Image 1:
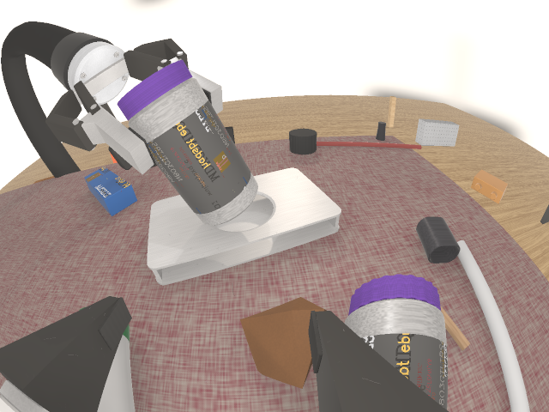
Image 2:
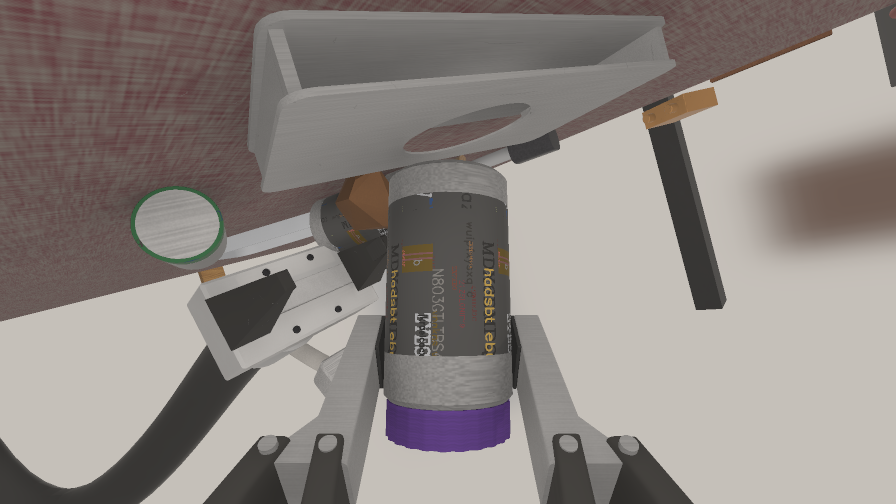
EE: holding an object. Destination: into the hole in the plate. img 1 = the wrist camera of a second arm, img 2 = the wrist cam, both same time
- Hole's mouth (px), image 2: (466, 133)
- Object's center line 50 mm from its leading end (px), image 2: (448, 305)
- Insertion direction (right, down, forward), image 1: [0.06, 0.82, 0.57]
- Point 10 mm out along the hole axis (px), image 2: (474, 158)
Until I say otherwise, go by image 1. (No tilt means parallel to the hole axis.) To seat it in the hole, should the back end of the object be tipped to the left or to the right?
right
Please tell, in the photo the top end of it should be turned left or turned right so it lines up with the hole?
right
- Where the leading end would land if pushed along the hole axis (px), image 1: (232, 218)
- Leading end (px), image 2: (448, 181)
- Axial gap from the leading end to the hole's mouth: 15.1 mm
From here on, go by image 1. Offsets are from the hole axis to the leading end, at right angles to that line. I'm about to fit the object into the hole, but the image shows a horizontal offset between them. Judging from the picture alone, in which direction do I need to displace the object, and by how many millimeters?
Right, 7.0 mm.
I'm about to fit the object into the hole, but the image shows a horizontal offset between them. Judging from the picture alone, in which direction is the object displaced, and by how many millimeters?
Left, 7.0 mm.
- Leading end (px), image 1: (229, 201)
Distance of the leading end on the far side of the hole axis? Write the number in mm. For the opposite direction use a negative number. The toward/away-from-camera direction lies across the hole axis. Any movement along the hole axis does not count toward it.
-11.0
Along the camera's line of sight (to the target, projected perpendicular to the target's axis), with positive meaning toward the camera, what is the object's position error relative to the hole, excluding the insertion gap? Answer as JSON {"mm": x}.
{"mm": 11.0}
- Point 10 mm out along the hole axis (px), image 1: (238, 198)
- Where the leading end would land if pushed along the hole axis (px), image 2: (437, 145)
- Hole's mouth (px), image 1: (240, 208)
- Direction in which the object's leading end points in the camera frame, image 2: [0.00, -0.98, 0.17]
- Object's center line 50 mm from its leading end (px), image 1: (189, 143)
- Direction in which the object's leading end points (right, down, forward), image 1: [0.41, 0.71, 0.58]
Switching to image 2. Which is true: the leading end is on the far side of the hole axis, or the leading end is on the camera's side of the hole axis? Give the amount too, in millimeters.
Far side, 3.6 mm
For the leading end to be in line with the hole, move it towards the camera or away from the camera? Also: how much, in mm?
Towards, 3.6 mm
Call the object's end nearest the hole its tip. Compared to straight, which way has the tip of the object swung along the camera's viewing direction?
Away from the camera
